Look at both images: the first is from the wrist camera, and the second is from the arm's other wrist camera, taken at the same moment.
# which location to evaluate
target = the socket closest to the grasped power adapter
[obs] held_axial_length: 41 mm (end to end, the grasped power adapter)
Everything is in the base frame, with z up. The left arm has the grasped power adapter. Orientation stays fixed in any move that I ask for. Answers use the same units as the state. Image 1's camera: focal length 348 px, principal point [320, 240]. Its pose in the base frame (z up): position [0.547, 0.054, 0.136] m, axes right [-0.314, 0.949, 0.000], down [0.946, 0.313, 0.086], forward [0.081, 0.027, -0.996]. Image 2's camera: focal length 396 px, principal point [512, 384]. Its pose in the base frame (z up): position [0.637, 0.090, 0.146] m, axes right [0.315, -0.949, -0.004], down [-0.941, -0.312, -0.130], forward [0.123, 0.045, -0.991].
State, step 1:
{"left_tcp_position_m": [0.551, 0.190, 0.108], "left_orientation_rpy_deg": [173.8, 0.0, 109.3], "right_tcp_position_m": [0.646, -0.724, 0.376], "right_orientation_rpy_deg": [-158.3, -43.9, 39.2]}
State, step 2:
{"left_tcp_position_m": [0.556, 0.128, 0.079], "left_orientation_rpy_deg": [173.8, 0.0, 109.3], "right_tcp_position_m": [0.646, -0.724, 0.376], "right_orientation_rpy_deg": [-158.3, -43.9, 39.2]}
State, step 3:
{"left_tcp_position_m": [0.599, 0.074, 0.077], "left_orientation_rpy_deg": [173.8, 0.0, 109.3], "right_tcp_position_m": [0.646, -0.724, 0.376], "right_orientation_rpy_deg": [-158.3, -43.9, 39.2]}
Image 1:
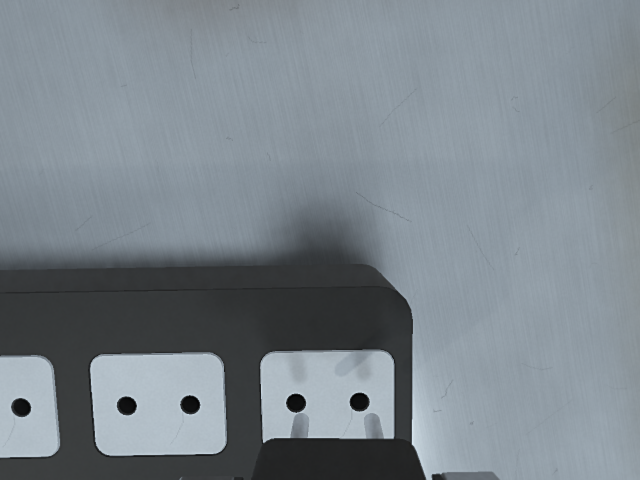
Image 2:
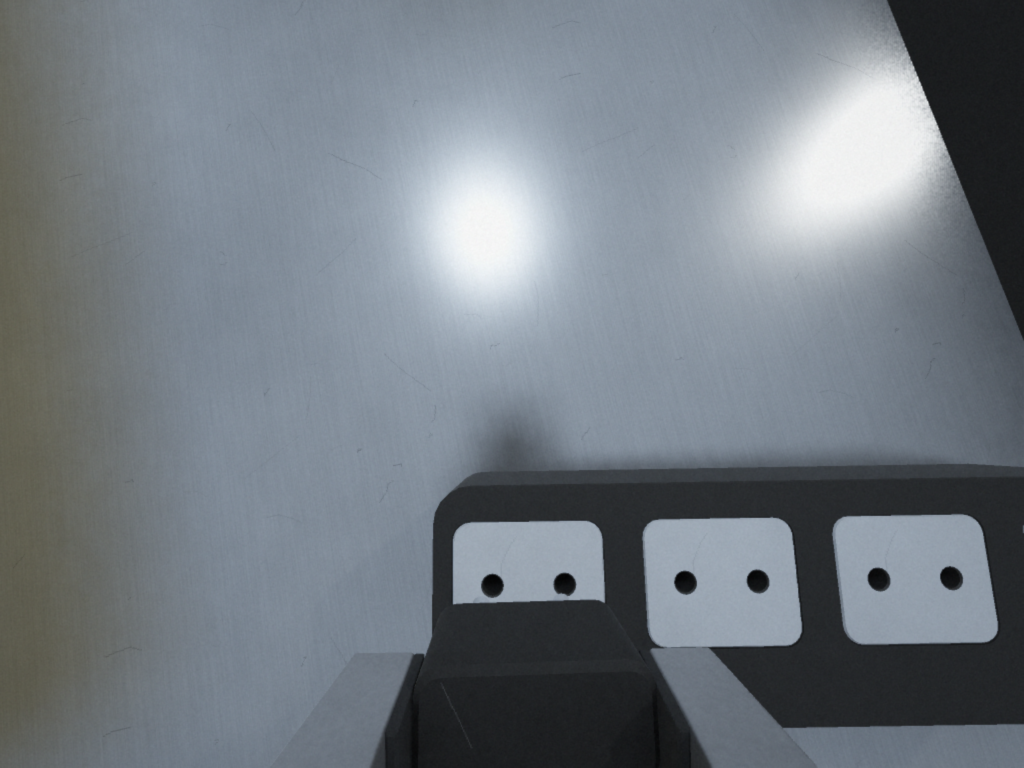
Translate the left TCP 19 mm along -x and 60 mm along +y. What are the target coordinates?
[0.580, 0.134, 0.077]
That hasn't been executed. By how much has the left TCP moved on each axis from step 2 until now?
[0.043, -0.054, -0.002]
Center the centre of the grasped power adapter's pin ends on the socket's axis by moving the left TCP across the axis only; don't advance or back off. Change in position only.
[0.001, -0.002, 0.000]
